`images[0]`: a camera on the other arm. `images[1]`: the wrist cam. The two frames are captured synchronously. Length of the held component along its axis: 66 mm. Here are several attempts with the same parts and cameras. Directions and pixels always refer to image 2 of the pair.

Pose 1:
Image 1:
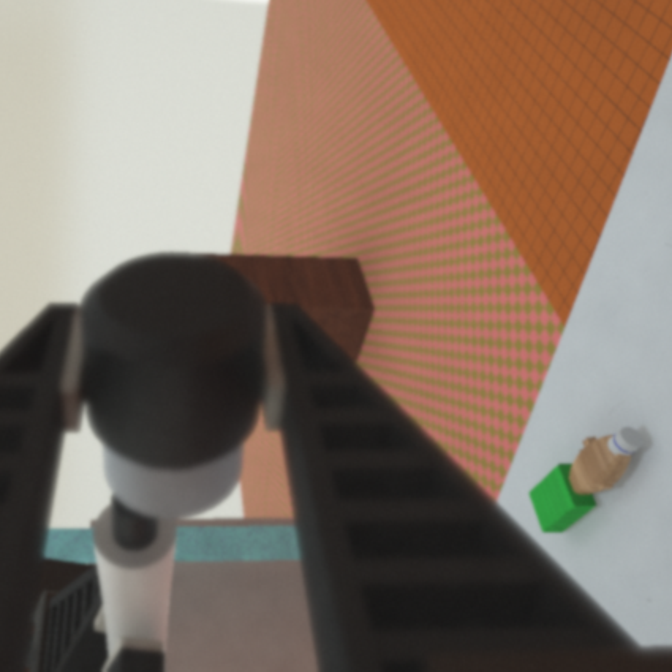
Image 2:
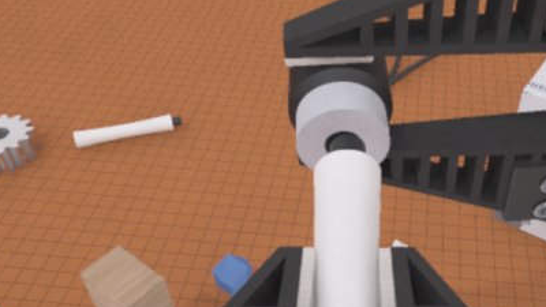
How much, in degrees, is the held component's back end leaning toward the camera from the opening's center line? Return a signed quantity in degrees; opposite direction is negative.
1
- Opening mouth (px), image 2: [343, 145]
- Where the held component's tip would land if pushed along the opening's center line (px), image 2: [346, 124]
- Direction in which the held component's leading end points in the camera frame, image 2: [-0.04, -0.72, 0.69]
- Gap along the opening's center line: 5.4 mm

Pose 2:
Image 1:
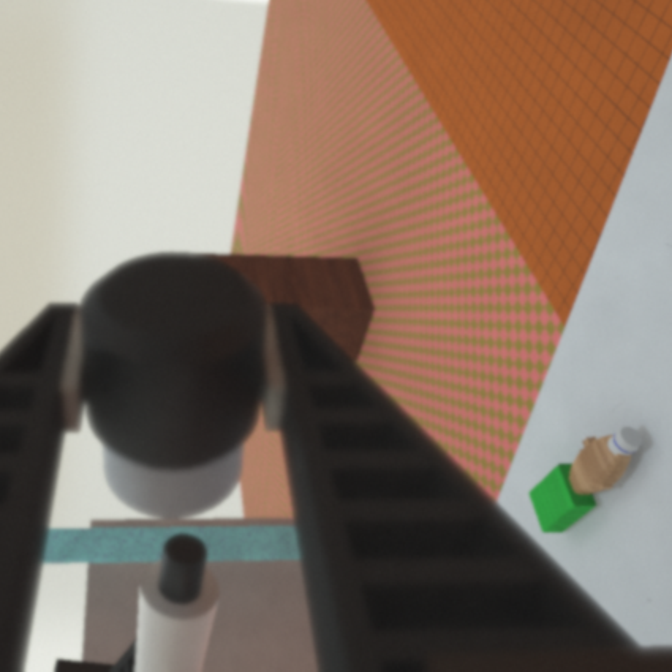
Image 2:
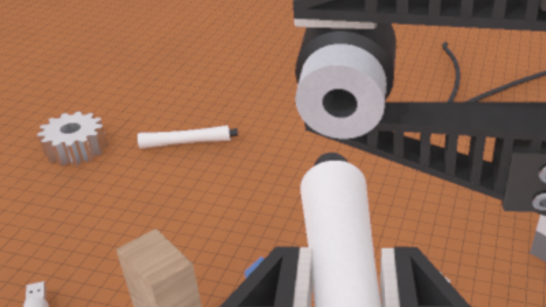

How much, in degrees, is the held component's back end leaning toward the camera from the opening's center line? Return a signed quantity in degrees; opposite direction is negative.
8
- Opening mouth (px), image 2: [339, 103]
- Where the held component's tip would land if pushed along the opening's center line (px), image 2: [340, 110]
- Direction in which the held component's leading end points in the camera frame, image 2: [-0.14, -0.59, 0.80]
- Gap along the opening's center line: 15.5 mm
